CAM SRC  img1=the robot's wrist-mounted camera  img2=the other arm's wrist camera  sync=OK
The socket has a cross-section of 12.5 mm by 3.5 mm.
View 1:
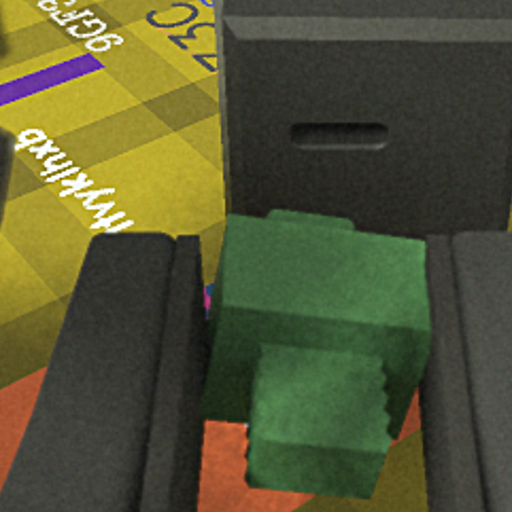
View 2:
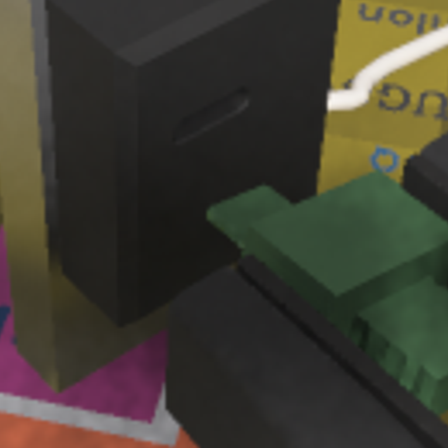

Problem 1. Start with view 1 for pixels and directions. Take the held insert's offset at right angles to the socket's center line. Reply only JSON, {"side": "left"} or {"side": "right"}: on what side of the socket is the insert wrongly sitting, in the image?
{"side": "left"}

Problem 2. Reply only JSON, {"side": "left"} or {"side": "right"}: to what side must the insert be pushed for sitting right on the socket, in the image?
{"side": "right"}
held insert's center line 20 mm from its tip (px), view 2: (348,289)

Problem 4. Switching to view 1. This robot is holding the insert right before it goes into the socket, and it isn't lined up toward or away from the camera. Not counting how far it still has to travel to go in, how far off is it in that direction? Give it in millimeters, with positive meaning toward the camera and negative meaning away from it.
-6.0 mm

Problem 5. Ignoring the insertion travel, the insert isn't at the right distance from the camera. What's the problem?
It's too far from the camera.
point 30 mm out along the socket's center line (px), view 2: (376,249)
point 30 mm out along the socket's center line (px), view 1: (343,302)
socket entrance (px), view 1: (339,135)
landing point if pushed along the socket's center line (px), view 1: (311,172)
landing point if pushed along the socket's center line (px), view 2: (189,161)
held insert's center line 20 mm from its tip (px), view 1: (313,335)
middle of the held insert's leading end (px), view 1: (311,219)

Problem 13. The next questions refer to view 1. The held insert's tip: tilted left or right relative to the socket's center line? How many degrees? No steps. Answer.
1 deg left
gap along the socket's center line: 9.4 mm

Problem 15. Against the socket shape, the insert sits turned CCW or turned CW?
CW

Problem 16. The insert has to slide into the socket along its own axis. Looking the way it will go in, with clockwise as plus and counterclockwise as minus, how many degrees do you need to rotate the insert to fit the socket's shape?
-11°
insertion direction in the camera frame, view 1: [-0.04, -0.63, 0.77]

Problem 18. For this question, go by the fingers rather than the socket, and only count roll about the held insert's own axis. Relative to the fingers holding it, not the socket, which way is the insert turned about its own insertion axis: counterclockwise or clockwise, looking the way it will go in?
Clockwise

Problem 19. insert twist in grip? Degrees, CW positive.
+11°

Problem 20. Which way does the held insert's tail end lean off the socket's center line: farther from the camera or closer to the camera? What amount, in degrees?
1 deg closer

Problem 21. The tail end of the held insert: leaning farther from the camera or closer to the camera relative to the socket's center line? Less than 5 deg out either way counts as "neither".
neither
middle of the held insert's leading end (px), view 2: (236,201)
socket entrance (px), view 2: (212,115)

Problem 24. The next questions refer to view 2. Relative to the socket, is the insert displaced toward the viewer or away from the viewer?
Away from the viewer

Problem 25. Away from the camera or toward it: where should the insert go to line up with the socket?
Toward it
